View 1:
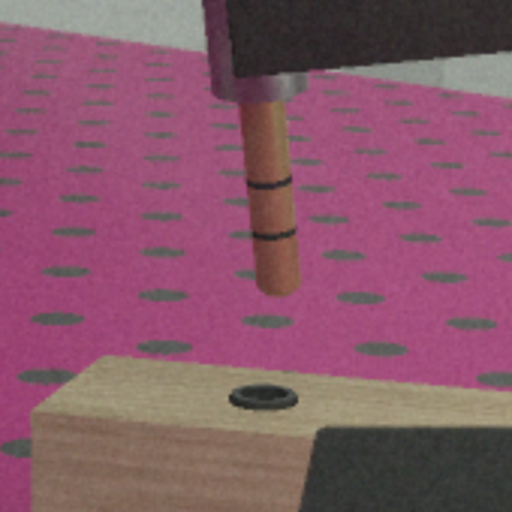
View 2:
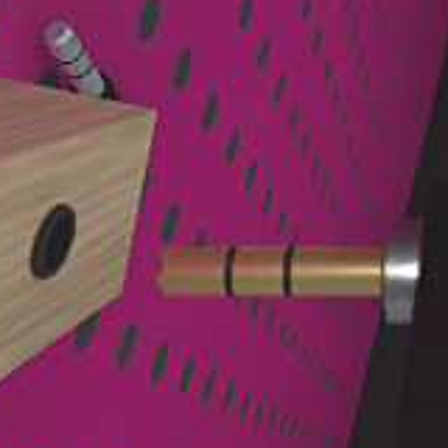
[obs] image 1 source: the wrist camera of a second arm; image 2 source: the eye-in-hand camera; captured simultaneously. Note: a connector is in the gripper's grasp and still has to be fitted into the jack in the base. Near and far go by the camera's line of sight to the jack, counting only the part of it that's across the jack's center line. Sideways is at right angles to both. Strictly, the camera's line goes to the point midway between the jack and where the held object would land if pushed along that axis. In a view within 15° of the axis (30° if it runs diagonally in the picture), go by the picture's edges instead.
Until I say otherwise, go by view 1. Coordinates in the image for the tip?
(279, 290)

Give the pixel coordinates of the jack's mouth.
(263, 393)

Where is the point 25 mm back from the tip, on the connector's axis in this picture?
(263, 123)

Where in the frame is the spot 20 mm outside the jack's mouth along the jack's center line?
(266, 257)

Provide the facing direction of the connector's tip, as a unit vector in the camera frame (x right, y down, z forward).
[0.05, 0.90, 0.43]

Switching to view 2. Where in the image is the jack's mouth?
(58, 242)

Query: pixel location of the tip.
(162, 271)

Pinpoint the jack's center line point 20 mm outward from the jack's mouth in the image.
(201, 273)

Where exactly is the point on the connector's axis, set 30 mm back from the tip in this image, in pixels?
(390, 271)

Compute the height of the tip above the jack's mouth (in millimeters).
15.4 mm

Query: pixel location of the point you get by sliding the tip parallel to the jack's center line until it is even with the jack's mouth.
(51, 246)

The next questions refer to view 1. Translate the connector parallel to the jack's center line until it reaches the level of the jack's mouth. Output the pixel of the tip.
(277, 394)

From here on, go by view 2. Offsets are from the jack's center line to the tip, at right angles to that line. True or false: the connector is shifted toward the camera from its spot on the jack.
True

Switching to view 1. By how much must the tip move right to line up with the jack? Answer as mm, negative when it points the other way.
-1.9

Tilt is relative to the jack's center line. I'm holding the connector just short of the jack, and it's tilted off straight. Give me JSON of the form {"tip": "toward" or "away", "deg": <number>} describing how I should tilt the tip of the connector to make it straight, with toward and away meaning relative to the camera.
{"tip": "toward", "deg": 9.7}

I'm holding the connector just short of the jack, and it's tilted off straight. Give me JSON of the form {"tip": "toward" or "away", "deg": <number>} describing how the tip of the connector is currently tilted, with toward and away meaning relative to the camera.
{"tip": "away", "deg": 9.7}
